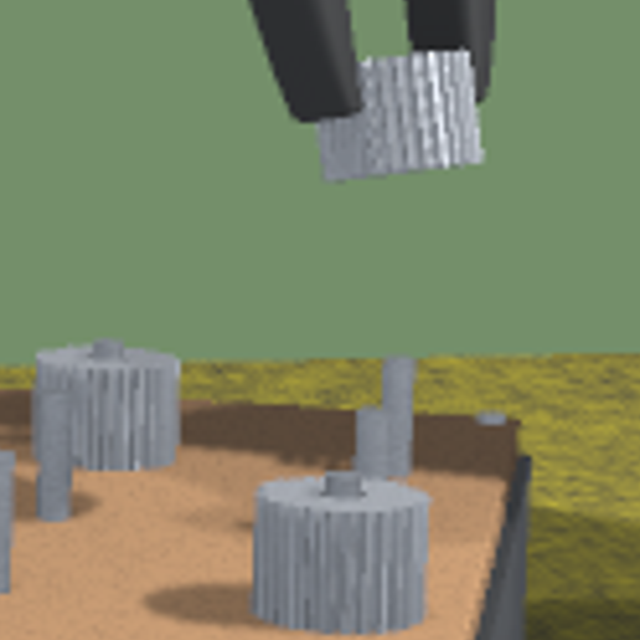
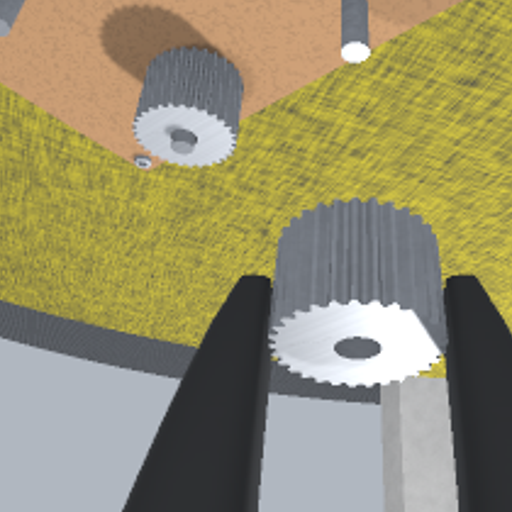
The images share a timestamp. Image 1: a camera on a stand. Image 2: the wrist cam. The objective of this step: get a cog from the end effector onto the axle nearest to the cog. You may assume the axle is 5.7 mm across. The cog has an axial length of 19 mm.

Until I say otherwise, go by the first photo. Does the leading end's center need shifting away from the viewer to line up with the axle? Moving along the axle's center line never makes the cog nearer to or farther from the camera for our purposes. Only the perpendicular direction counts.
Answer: Yes
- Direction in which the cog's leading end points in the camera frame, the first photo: [0.13, 0.99, -0.05]
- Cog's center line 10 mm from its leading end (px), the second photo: [357, 301]
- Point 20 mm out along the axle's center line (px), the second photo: [356, 134]
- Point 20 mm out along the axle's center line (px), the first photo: [378, 293]
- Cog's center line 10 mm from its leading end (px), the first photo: [395, 112]
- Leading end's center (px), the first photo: [403, 172]
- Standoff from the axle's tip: 40.9 mm
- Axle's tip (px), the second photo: [355, 52]
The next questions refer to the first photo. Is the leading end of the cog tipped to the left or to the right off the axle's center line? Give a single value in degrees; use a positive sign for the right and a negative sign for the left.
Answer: 10
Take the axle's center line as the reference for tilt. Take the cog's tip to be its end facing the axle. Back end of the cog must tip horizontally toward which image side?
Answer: Right
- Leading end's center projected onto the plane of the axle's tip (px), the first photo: [392, 415]
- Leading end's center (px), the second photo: [357, 250]
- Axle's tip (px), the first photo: [373, 411]
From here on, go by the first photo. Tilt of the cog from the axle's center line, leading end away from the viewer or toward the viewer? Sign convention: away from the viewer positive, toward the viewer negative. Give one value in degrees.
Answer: -8
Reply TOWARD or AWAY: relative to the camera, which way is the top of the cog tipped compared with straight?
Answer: AWAY
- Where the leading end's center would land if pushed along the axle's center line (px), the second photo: [354, 67]
